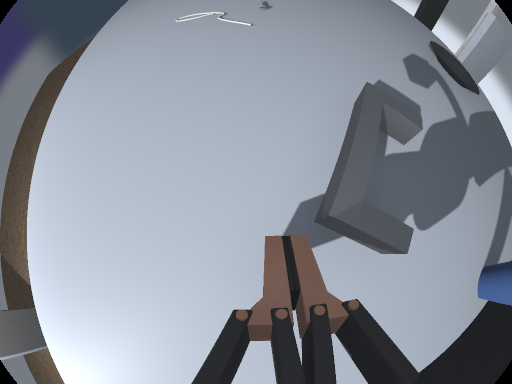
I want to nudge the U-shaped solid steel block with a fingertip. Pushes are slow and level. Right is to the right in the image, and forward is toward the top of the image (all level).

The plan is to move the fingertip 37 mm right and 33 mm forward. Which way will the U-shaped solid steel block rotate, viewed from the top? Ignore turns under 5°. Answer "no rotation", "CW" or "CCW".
no rotation

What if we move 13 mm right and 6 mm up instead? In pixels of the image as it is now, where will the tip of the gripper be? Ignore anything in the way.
(306, 247)
